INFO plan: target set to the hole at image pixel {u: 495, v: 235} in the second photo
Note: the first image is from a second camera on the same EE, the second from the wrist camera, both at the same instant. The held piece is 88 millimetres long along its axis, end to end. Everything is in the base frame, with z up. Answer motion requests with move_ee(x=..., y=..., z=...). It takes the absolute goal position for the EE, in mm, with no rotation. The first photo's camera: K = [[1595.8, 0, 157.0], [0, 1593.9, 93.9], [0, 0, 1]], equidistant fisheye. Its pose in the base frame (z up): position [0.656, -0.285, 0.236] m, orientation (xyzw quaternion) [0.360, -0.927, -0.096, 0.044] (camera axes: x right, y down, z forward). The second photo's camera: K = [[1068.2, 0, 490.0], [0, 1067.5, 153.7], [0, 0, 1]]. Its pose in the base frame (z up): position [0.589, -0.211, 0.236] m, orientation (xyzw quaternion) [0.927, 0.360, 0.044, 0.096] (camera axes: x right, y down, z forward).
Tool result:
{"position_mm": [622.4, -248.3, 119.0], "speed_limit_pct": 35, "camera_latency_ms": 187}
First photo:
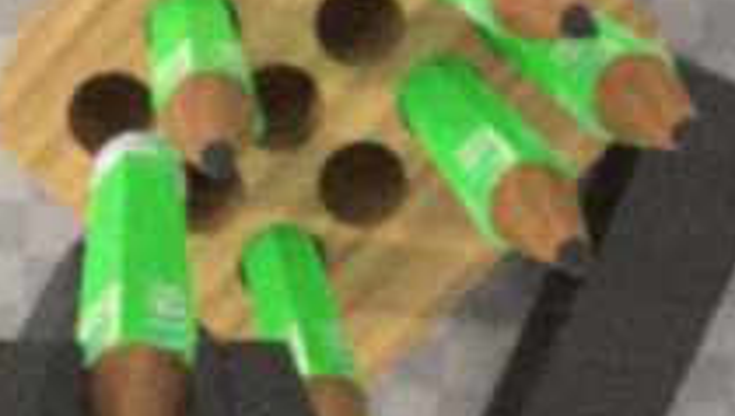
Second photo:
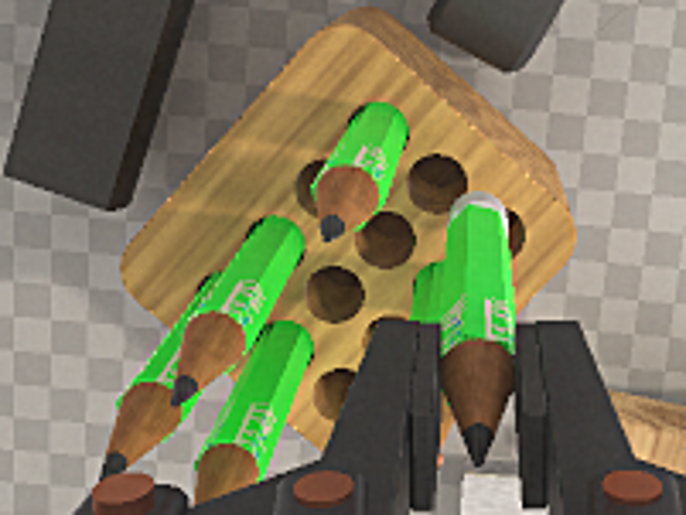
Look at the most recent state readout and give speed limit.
35%
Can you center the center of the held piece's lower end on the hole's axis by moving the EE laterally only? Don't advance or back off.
move_ee(x=628.3, y=-250.0, z=119.0)
